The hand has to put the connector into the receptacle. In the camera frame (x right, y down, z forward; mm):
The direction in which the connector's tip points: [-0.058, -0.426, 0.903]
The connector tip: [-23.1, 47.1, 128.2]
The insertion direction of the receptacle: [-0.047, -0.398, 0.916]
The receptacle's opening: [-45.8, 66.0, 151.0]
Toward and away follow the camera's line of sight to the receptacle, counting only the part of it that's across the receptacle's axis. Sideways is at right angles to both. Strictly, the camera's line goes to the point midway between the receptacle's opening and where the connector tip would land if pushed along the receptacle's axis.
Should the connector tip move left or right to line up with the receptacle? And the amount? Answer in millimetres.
14.3 mm left
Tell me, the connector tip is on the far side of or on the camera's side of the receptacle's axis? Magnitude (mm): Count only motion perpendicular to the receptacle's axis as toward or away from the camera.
31.4 mm to the camera's side
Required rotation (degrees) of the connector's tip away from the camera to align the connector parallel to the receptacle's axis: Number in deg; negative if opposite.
1.5
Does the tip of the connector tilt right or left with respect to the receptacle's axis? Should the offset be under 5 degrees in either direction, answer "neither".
neither
